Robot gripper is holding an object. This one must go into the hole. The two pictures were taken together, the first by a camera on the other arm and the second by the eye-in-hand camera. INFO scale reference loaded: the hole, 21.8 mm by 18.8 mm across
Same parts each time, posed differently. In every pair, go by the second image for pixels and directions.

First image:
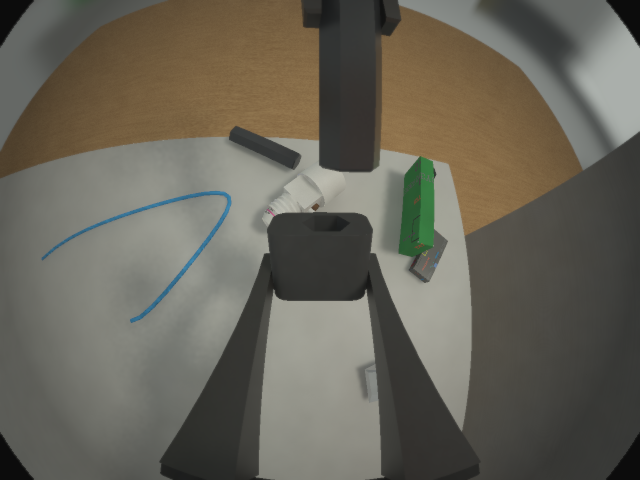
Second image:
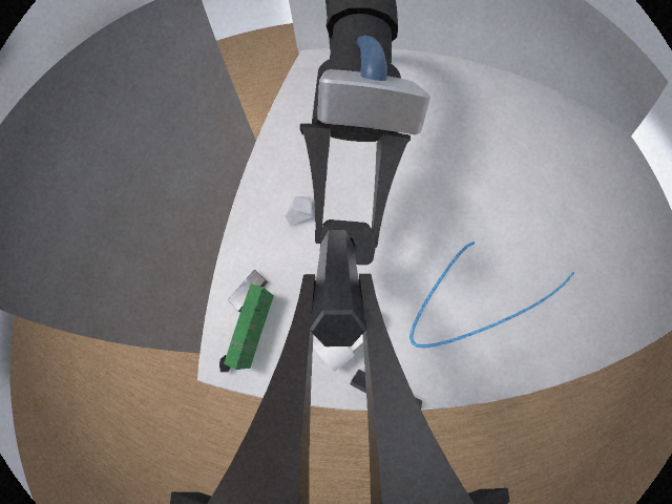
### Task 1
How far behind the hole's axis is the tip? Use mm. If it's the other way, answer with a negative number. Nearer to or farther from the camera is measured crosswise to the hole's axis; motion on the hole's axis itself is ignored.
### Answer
-16.2
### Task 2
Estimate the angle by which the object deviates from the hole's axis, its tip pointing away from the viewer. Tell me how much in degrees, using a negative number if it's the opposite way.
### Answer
0
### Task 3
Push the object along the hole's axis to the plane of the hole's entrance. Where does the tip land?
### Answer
[336, 229]
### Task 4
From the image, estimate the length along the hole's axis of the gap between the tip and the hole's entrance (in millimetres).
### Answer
26.8 mm

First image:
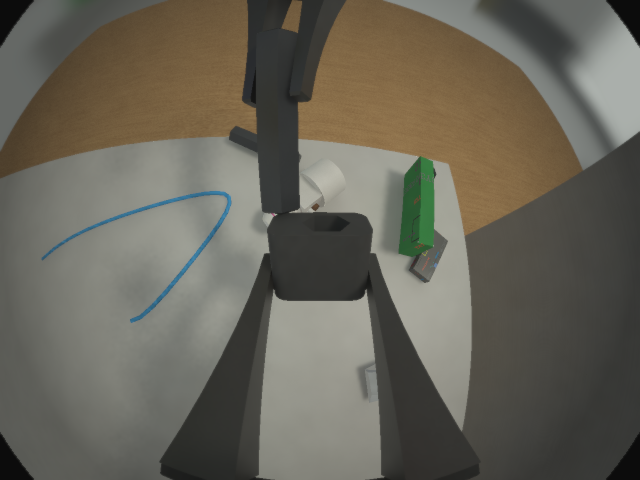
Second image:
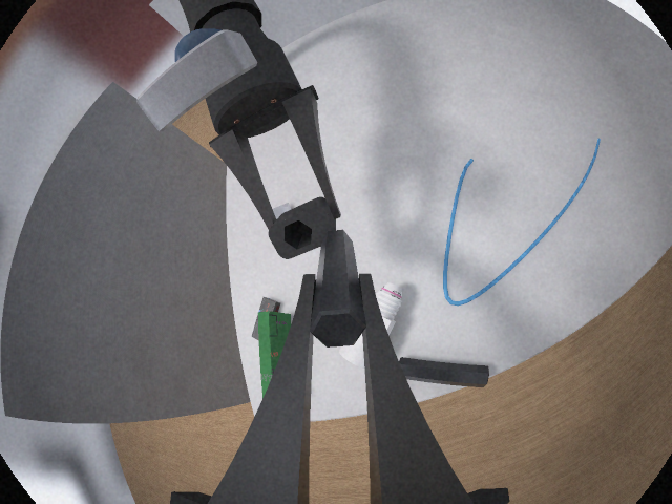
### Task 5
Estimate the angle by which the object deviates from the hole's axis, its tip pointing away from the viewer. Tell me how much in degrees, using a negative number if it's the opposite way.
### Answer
0
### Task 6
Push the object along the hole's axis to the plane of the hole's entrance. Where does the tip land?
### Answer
[336, 241]
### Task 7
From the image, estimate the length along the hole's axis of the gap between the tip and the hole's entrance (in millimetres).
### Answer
1.8 mm

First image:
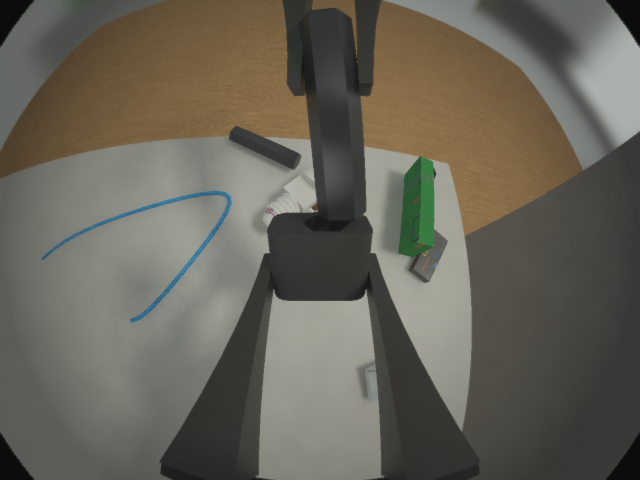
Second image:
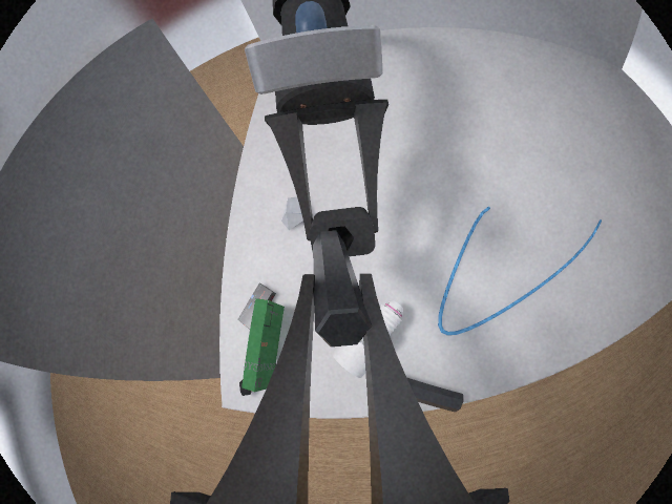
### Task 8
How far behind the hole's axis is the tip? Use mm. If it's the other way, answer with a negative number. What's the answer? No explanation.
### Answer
1.4
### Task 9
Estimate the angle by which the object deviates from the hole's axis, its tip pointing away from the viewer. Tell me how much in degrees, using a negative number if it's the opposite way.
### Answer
1
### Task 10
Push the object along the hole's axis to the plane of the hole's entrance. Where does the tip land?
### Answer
[328, 241]
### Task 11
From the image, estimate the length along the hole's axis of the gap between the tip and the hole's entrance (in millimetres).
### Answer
3.8 mm

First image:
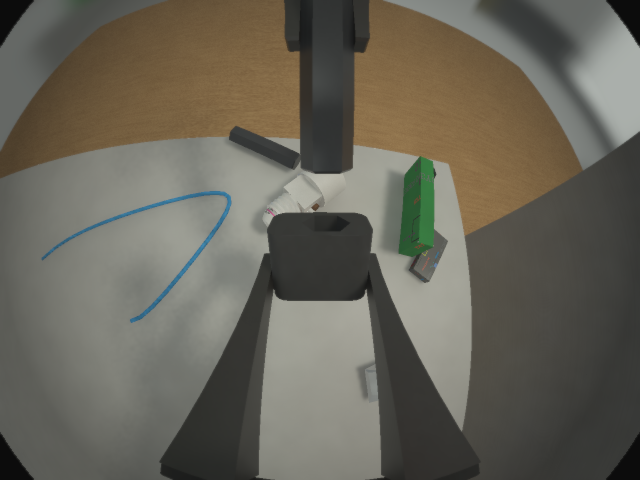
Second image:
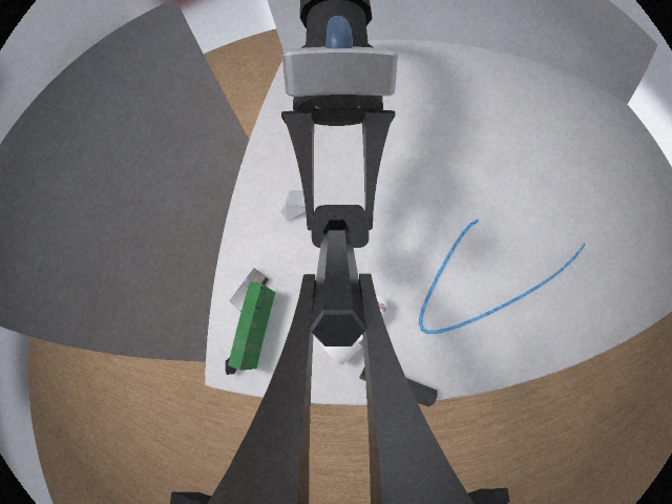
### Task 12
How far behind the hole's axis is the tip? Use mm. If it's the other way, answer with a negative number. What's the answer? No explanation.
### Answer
0.0
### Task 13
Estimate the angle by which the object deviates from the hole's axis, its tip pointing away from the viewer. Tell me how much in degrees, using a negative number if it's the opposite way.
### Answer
0
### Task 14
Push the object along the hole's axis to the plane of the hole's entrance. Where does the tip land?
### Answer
[336, 231]
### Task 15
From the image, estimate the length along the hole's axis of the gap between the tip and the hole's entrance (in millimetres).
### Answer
23.4 mm
